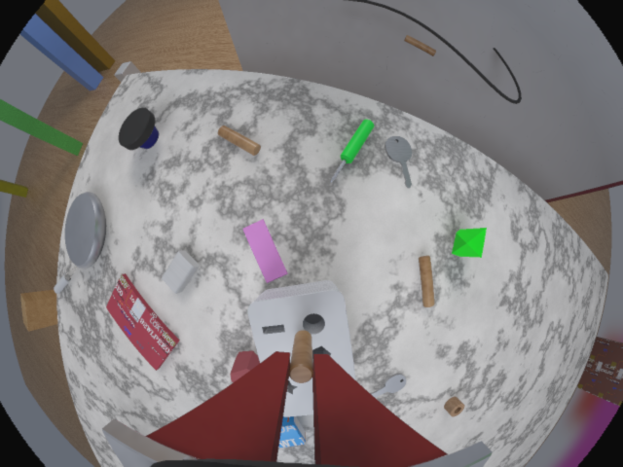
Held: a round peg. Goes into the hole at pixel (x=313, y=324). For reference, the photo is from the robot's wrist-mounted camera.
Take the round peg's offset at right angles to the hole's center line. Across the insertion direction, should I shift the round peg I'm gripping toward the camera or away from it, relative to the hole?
I should shift it toward the camera.
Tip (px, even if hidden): [303, 337]
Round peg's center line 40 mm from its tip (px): [301, 368]
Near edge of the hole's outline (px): [313, 313]
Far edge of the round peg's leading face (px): [303, 344]
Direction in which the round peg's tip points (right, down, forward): [-0.01, 0.07, 1.00]
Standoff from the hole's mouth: 2 mm
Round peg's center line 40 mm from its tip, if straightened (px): [301, 368]
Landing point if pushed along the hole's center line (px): [303, 336]
